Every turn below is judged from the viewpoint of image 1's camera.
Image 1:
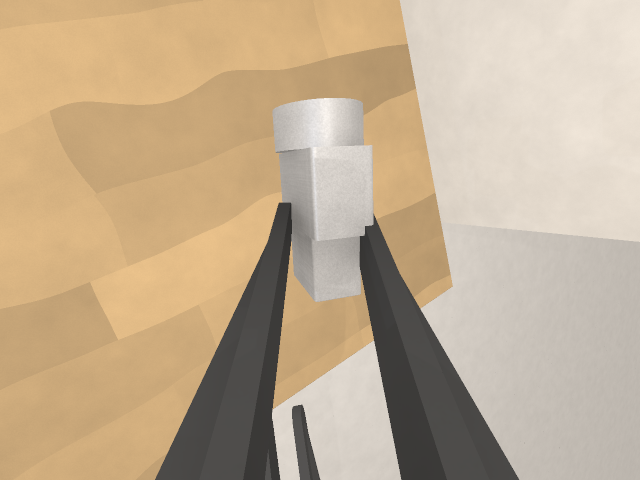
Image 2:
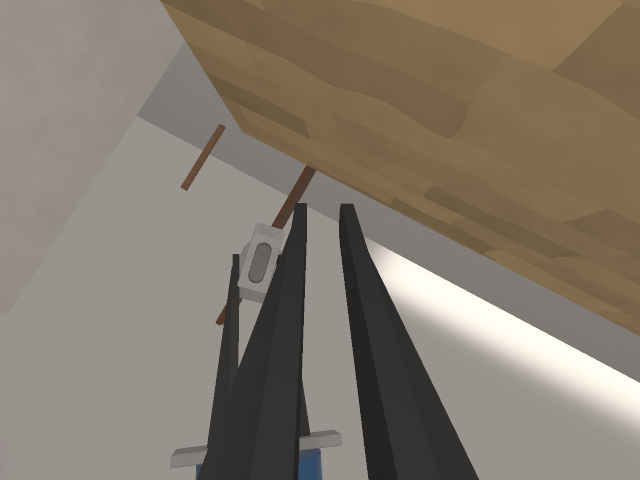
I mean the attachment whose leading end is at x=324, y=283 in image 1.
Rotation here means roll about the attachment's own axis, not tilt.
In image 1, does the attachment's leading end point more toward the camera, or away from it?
Away

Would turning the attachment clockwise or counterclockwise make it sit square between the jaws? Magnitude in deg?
16.3 degrees clockwise

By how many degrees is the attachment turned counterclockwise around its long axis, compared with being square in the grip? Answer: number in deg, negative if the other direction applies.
16.3
